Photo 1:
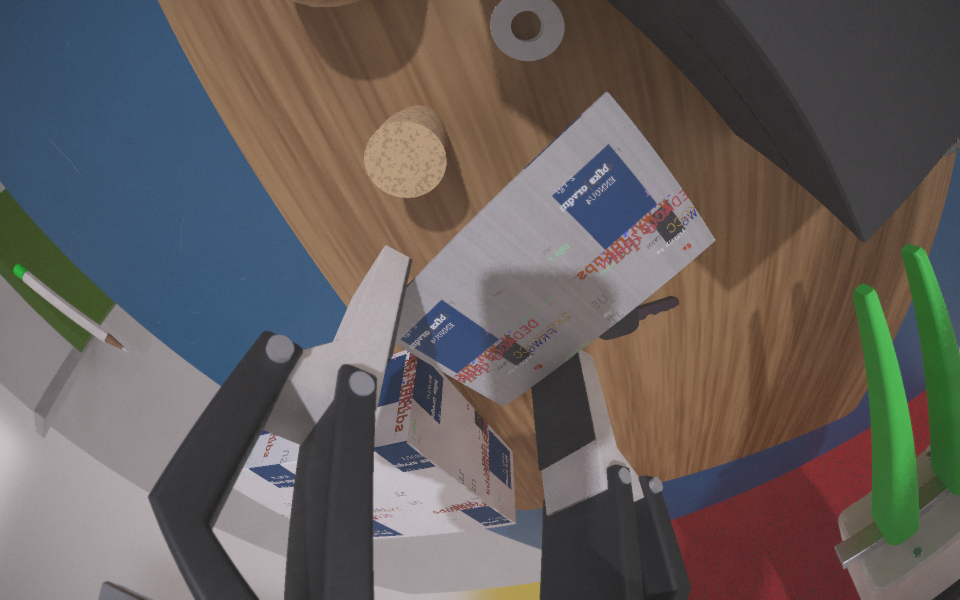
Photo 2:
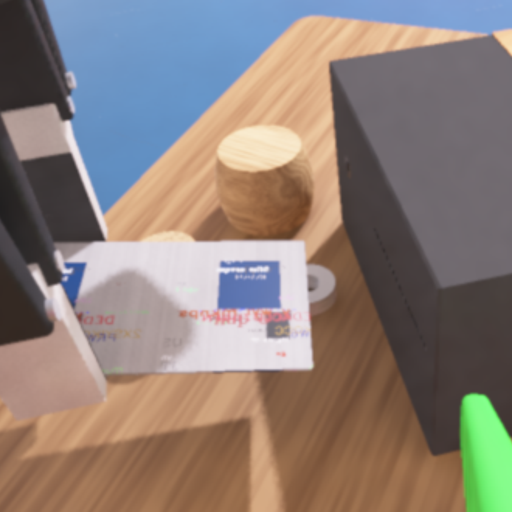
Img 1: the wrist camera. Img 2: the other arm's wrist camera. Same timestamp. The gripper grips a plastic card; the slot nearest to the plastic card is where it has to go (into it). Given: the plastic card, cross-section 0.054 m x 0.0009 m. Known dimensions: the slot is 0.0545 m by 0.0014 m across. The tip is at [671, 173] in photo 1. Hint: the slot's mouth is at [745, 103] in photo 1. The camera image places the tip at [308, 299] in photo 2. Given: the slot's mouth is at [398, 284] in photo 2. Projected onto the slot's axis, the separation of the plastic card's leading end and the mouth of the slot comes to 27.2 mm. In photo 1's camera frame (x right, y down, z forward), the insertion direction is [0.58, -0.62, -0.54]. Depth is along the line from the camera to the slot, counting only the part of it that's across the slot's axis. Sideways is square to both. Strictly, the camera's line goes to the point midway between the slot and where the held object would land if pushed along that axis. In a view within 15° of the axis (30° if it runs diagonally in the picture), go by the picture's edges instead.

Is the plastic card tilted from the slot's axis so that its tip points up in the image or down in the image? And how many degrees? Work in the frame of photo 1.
3° down

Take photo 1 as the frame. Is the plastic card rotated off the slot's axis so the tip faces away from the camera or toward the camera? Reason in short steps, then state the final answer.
If it were straight, the plastic card would be seen about 91° from end-on
It's seen about 81° from end-on
Its back end leans 91 - 81 = 10° toward the camera, so its tip points away from the camera
Final answer: Away

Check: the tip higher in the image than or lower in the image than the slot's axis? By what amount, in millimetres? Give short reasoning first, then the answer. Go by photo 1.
Tip at [671, 173], slot at [745, 103]
Gap along the axis ≈ 27.2 mm
Pushed straight in, it lands at [742, 99]
Its miss has a component of 5.3 px up in the image
Scale that way ≈ 4.13 px/mm
Offset = 5.3 / 4.13 = 1.3 mm
Final answer: 1.3 mm higher
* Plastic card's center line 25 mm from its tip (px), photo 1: [598, 237]
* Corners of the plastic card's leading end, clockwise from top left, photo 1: [610, 95], [611, 96], [713, 237], [712, 235]
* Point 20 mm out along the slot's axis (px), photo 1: [693, 157]
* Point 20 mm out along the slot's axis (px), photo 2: [333, 298]
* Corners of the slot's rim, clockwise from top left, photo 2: [375, 229], [425, 346], [425, 349], [375, 233]
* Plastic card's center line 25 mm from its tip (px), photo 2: [221, 301]
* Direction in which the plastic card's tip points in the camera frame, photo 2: [0.99, -0.02, 0.12]
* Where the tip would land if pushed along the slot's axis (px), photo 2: [397, 281]
